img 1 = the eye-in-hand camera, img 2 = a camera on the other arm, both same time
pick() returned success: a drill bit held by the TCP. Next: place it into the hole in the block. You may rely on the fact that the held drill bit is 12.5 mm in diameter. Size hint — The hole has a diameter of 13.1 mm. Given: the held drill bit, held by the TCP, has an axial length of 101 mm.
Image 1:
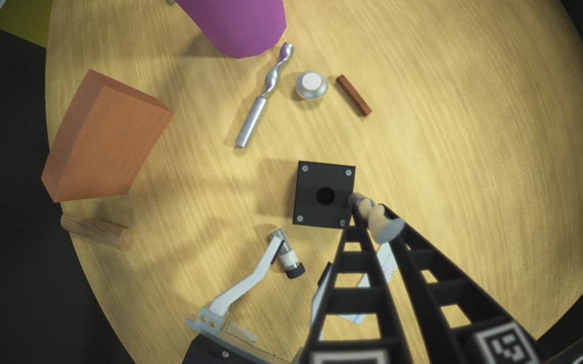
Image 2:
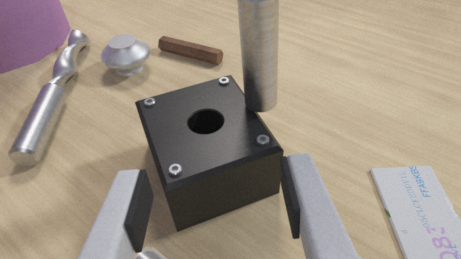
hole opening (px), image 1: [325, 196]
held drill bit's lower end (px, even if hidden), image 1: [355, 200]
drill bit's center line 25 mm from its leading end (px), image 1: [360, 204]
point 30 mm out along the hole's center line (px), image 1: [327, 200]
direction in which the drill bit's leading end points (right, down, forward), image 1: [0.14, -0.03, 0.99]
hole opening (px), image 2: [205, 120]
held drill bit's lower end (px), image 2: [261, 103]
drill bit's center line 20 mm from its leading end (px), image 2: [259, 60]
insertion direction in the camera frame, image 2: [0.04, 0.69, 0.72]
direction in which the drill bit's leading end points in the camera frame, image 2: [0.08, 0.68, 0.73]
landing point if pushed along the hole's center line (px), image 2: [261, 105]
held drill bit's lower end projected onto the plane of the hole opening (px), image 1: [355, 200]

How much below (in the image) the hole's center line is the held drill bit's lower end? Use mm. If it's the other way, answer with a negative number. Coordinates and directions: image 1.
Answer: 2.9

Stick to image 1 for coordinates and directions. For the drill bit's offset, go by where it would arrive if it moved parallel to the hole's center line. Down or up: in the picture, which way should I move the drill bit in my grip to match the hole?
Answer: up

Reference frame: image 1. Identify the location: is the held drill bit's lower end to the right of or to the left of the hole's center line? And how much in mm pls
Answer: 22.4 mm right

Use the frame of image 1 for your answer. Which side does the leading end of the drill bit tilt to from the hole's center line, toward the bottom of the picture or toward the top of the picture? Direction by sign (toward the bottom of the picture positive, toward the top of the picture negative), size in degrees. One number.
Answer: 0

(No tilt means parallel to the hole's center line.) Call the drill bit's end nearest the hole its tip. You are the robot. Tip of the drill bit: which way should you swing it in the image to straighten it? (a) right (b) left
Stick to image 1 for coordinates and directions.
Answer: b

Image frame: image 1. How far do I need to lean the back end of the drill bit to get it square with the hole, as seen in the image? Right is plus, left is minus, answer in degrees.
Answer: 3°

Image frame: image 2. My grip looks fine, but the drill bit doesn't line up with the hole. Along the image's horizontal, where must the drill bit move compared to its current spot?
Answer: To the left of it.

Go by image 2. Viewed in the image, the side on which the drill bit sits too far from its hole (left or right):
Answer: Right
